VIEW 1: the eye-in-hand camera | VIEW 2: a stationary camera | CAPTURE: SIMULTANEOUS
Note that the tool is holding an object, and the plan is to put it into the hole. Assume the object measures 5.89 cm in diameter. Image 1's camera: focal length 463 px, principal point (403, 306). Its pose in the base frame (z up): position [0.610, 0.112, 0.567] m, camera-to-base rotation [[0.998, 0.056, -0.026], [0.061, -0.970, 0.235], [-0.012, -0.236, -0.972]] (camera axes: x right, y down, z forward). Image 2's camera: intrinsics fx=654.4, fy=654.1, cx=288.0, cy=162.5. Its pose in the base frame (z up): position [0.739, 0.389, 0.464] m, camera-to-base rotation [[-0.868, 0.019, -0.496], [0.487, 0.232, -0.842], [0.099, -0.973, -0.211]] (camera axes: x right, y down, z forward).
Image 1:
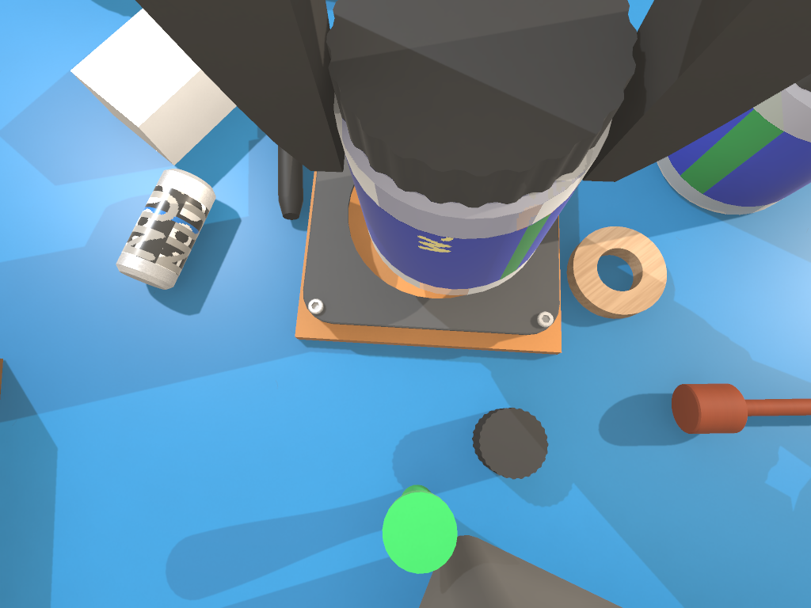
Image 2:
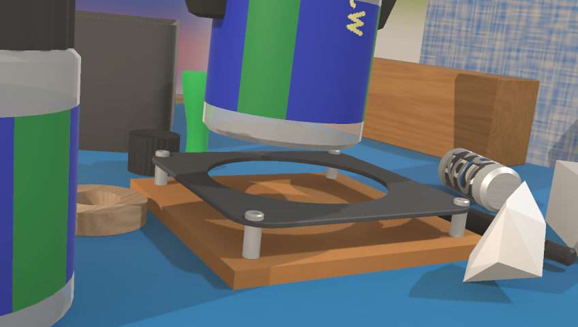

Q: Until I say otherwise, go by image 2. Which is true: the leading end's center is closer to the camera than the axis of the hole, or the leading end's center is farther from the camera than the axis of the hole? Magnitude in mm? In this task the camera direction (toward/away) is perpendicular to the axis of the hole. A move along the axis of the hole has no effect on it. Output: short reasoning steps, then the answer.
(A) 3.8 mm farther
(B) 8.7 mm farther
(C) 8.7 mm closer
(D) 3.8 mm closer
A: Image 2: leading end at (281, 134), hole at (298, 177)
Image 1: leading end at (454, 212), hole at (437, 211)
Let g be the gap along the axis, d the offset away from image 2's camera, and s the offset to the right in image 2
s ≈ -7.9 mm
In image 2 it looks 15.3 mm out along the axis: 0.97 g + 0.23 d = 15.3
In image 1 it looks 0.2 mm out along the axis: 0.43 g - 0.81 d + 0.4 s = 0.2
Solving: g = 14.9 mm, d = 3.8 mm
Answer: A
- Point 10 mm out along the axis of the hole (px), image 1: (439, 198)
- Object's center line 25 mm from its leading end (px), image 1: (459, 174)
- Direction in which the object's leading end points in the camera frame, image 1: [0.04, 0.23, 0.97]
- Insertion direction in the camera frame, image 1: [0.01, 0.24, 0.97]
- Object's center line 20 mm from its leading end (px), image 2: (288, 80)
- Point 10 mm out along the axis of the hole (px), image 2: (301, 151)
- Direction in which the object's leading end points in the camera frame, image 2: [-0.12, 0.97, 0.19]
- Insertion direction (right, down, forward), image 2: [-0.10, 0.97, 0.21]
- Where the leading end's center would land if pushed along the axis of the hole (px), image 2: (277, 173)
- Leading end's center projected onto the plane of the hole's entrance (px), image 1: (450, 230)
